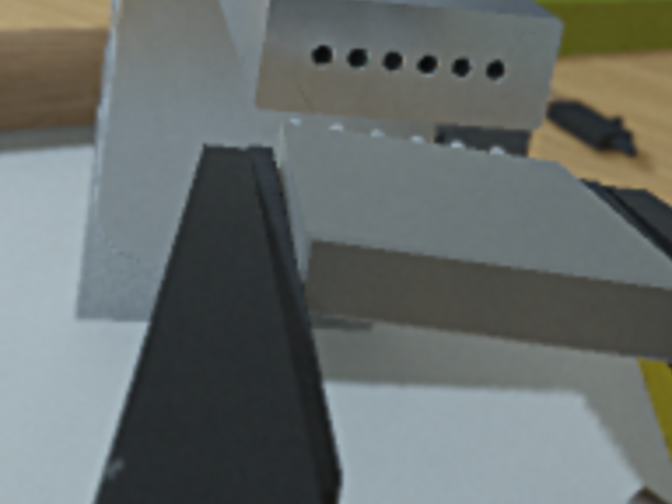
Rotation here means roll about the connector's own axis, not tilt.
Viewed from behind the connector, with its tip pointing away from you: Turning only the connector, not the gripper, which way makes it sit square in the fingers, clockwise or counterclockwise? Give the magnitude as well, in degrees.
counterclockwise, 1.6 degrees
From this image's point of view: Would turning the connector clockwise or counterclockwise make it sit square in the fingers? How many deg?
counterclockwise, 1.6 degrees
